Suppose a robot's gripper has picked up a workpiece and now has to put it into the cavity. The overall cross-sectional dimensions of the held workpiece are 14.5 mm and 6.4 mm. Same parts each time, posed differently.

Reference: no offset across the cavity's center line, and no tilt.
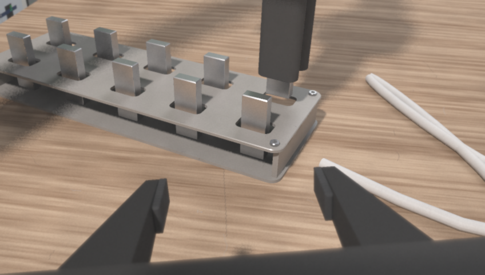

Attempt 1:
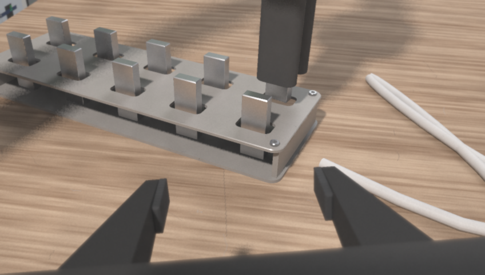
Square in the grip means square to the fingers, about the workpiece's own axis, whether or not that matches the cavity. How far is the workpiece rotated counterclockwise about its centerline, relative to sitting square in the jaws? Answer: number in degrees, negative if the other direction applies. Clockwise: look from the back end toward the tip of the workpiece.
-7
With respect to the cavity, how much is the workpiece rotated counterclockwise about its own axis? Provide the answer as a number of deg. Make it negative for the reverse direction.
-7
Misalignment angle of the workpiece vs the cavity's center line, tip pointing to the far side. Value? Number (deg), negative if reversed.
1
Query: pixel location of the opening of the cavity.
(278, 98)
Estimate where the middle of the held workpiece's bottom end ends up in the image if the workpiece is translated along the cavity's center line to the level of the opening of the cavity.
(277, 98)

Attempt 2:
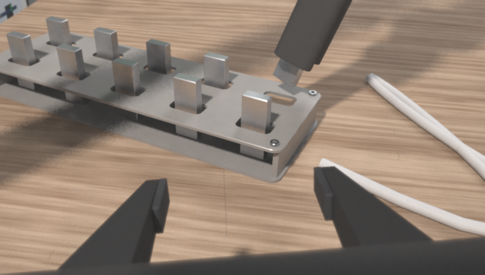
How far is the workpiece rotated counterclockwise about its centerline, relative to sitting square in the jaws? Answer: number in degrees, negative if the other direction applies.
-17
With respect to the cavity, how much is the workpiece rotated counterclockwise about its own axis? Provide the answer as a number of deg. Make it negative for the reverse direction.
-17
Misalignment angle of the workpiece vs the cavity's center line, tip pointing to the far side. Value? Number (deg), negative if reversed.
-6
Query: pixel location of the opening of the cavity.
(278, 98)
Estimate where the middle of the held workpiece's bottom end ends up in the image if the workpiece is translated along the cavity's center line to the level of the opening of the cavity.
(282, 94)

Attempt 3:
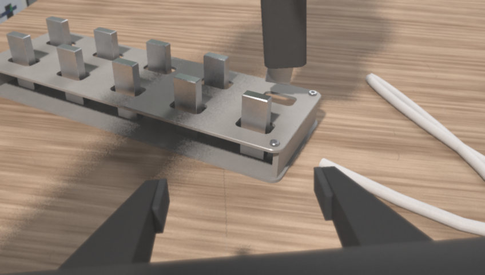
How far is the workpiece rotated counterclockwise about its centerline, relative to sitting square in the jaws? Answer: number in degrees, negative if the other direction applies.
-1
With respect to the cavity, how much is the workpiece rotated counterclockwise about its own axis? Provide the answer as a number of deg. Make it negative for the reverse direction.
23
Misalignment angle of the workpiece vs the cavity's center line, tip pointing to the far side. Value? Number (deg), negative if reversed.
-5
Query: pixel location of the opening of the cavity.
(278, 98)
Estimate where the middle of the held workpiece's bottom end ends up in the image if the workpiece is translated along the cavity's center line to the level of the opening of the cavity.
(275, 96)

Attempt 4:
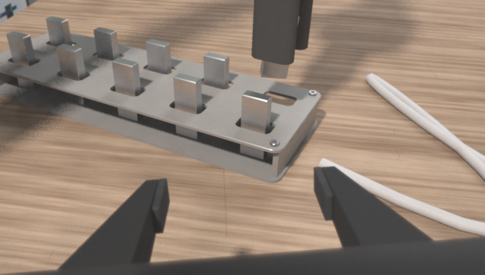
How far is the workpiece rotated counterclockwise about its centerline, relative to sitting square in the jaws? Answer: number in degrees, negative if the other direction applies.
31
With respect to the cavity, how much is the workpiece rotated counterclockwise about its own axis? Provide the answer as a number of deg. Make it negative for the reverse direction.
31
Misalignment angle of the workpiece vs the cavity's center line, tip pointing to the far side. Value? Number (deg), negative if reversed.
2
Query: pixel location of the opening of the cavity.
(278, 98)
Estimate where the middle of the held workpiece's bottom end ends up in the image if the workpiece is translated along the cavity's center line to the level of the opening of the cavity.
(270, 102)

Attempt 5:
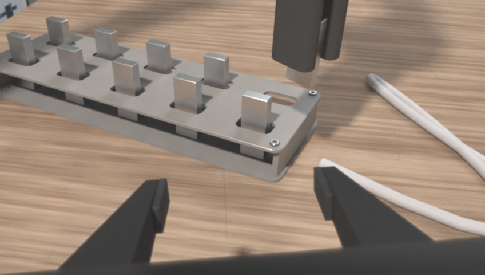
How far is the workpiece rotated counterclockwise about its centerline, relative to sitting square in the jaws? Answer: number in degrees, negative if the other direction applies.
7
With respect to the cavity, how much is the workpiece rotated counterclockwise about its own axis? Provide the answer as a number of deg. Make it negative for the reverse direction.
-13
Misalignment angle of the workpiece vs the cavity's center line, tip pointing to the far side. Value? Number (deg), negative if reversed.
10
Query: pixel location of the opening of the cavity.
(278, 98)
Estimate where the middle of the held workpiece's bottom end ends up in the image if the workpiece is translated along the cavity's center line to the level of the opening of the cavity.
(295, 127)

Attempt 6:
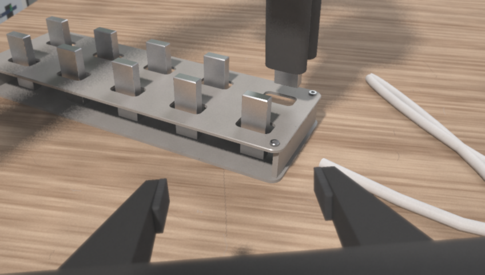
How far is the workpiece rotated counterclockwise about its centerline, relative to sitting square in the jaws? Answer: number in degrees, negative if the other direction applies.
0
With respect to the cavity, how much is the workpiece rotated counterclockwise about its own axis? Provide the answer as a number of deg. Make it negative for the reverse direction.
0
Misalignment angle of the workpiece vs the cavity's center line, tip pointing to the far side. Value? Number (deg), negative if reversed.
6
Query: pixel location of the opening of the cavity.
(278, 98)
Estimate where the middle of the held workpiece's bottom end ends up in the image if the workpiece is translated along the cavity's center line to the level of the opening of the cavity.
(286, 99)

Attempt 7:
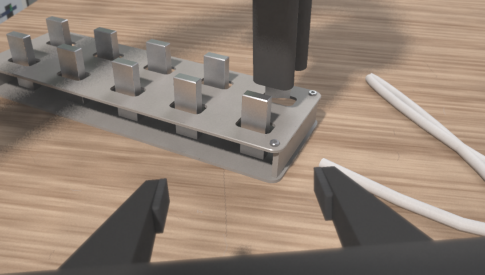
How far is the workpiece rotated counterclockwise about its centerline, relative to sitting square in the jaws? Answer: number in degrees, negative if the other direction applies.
21
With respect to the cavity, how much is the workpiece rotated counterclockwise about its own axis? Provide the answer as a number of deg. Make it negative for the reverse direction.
21
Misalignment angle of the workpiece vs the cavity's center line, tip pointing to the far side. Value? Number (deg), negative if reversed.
7
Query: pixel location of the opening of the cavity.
(278, 98)
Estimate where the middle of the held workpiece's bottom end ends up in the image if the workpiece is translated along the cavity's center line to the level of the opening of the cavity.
(277, 100)
